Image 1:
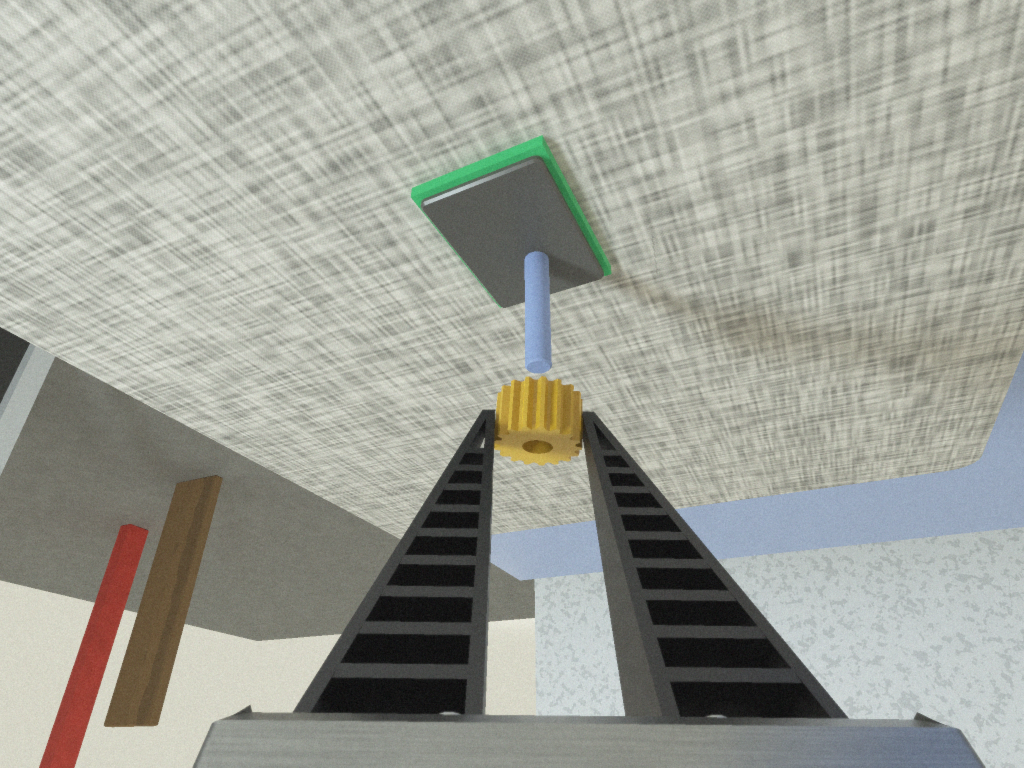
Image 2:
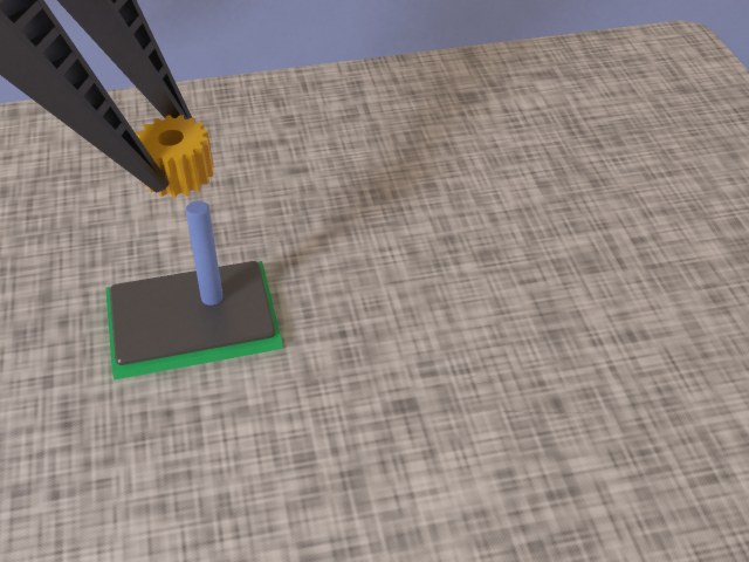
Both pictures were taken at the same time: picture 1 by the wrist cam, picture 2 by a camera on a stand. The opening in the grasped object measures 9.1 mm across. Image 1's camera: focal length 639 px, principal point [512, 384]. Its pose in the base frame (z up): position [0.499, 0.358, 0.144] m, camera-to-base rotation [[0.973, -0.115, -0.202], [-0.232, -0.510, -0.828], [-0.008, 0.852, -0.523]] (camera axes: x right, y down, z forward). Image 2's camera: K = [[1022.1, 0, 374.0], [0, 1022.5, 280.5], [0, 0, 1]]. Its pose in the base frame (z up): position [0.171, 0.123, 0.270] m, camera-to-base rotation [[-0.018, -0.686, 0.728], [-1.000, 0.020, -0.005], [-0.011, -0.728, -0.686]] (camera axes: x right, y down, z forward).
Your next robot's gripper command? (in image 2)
Tilt the grasped object's tail end 3° farther from the camera, pivoting on its leading end. Shift the grasped object 4.6 mm right and 2.3 mm closer to the camera. Then slide it straight on.
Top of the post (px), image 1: [538, 367]
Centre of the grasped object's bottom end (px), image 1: [539, 398]
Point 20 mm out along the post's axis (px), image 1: [539, 421]
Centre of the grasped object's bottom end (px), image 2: [178, 173]
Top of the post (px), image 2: [197, 207]
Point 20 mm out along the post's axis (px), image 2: [189, 163]
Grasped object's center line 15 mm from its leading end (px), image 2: [171, 140]
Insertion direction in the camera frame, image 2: [0.01, 0.73, 0.69]
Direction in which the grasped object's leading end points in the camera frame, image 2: [0.02, 0.69, 0.72]
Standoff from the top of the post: 14.8 mm
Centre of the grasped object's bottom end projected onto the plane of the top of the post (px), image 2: [183, 205]
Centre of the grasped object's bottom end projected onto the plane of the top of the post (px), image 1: [539, 358]
